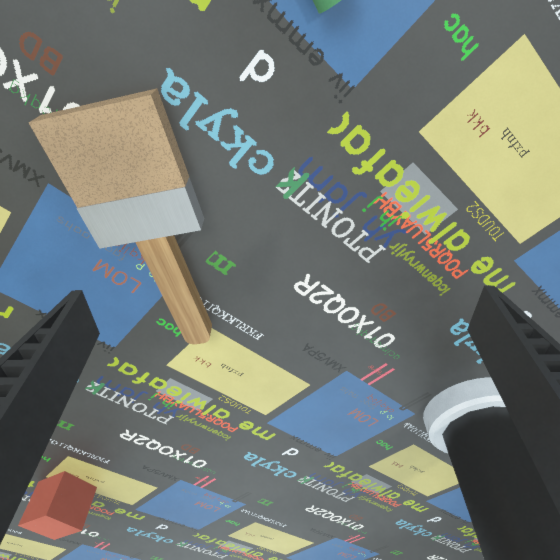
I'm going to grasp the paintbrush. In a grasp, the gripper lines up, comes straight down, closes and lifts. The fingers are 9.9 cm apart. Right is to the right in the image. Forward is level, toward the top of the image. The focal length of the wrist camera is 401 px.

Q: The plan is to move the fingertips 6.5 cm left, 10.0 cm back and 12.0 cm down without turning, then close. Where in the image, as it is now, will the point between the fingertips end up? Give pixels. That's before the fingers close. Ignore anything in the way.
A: (179, 299)

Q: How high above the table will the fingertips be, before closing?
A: 0.8 cm

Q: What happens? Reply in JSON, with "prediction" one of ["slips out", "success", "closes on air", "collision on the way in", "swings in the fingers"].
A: {"prediction": "success"}

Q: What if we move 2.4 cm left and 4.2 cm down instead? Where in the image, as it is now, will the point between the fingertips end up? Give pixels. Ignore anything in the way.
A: (210, 226)

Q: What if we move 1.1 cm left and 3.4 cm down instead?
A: (246, 239)

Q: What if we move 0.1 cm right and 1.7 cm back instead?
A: (284, 355)

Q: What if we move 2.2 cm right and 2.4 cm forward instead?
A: (385, 228)
